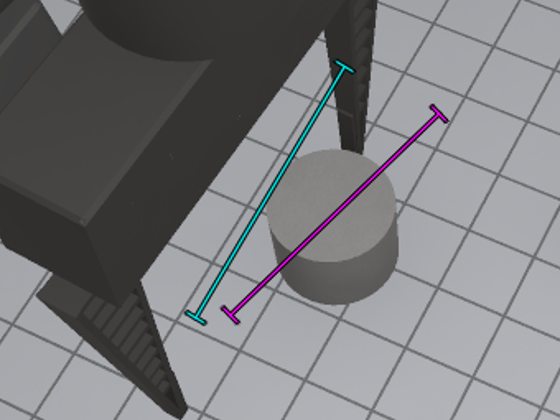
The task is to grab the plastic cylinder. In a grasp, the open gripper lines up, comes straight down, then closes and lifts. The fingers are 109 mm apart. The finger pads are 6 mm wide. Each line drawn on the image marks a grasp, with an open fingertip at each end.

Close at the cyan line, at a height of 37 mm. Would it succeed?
No
